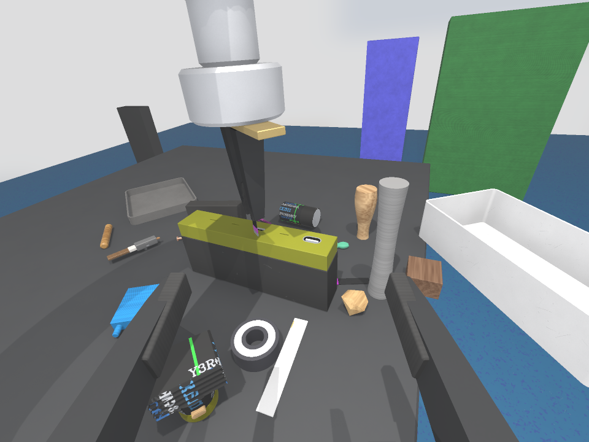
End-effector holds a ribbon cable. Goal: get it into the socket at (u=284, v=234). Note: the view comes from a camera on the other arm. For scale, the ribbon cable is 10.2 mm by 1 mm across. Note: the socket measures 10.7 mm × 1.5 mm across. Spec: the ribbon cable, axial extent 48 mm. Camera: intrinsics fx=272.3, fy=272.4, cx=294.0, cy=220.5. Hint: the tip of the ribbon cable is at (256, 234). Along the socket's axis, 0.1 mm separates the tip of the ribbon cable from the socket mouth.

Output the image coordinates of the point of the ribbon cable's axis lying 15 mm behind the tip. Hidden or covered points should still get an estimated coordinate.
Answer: (254, 222)
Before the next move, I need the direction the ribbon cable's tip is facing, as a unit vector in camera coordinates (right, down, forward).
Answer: [0.06, 0.85, 0.52]
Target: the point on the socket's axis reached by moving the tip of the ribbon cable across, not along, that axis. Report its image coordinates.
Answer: (284, 233)
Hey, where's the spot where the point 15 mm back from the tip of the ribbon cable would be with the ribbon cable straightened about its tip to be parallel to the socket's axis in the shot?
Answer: (254, 222)
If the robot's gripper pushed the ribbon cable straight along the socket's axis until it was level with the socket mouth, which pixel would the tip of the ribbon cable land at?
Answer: (256, 234)
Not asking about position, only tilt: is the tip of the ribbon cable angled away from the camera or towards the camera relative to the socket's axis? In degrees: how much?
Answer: Hard to tell from this view: probably between 24° towards and 5° away. I'd look again from closer, or from another side.
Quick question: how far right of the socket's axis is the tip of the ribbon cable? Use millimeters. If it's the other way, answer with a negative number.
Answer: -30
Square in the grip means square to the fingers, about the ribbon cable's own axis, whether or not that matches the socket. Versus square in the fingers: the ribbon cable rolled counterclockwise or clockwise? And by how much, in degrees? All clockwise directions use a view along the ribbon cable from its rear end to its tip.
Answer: Hard to tell from this view: somewhere between 23° clockwise and 21° counterclockwise. A closer look or another angle would help.
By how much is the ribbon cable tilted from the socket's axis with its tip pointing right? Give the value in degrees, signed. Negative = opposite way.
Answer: 0
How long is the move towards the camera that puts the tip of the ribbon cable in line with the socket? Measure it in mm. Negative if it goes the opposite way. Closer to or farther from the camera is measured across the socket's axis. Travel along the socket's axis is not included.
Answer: 7
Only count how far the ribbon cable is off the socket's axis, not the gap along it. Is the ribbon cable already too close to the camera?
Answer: No
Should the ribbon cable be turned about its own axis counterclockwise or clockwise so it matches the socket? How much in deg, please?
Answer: Unclear from this view: somewhere between 14° counterclockwise and 58° counterclockwise. I'd look again from closer, or from another side.
